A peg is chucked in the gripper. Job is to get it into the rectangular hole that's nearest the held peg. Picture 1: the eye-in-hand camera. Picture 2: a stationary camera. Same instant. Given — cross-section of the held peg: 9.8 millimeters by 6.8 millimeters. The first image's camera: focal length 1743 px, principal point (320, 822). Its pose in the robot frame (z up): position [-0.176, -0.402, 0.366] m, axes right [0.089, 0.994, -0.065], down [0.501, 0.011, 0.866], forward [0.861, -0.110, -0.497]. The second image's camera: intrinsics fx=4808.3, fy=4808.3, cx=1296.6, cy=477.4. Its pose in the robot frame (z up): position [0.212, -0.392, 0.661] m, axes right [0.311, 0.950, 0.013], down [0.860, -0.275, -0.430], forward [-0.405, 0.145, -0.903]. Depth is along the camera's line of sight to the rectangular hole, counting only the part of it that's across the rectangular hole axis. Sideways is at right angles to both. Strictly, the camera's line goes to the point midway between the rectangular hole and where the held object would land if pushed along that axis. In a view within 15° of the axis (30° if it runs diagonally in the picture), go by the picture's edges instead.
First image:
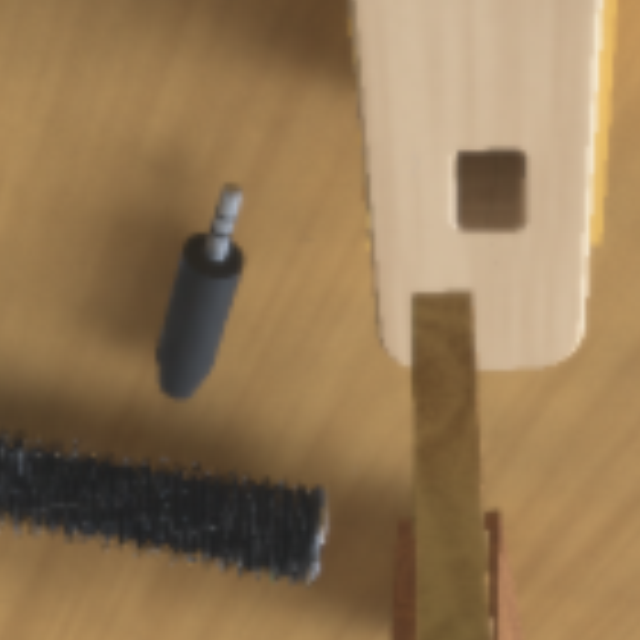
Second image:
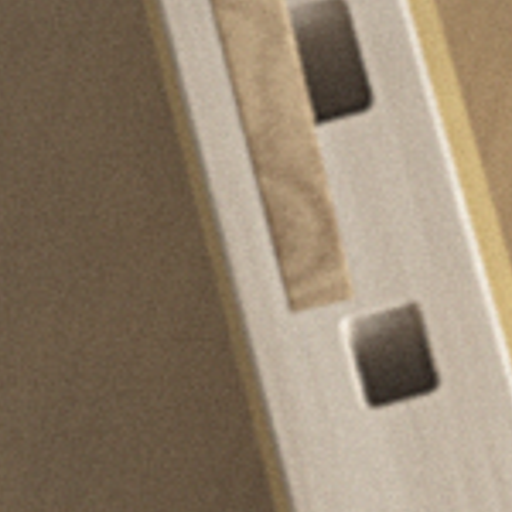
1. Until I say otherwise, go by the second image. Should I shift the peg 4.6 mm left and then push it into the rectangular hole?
Not yet. That move goes the wrong way. Swing the peg's back end 4° left and 6° toward the camera, pivoting on its tip. Move the peg 4.6 mm right. Then slide it straight in.
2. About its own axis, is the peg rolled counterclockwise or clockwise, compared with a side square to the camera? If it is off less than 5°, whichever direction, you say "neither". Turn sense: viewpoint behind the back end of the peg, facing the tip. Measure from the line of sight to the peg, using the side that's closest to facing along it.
neither
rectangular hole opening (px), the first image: (489, 192)
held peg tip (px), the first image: (443, 329)
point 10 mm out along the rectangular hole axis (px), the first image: (487, 252)
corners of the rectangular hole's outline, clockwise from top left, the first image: (452, 153), (524, 150), (523, 229), (455, 231)
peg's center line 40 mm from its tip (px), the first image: (452, 592)
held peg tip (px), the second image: (312, 268)
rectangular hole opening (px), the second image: (390, 354)
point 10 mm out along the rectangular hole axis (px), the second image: (375, 311)
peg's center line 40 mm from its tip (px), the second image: (252, 27)
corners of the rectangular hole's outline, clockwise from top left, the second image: (341, 320), (415, 299), (440, 388), (365, 409)
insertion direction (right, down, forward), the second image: [-0.01, 0.43, 0.90]
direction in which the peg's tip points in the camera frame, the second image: [-0.03, 0.54, 0.84]
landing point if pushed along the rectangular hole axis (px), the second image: (348, 365)
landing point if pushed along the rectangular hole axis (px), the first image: (448, 192)
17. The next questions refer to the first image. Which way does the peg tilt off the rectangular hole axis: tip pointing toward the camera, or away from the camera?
away
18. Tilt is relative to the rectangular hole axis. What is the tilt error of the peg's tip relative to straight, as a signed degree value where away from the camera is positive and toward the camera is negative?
+7°
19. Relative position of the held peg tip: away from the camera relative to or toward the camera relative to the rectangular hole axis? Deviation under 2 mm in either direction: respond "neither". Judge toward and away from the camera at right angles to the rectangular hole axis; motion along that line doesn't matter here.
neither
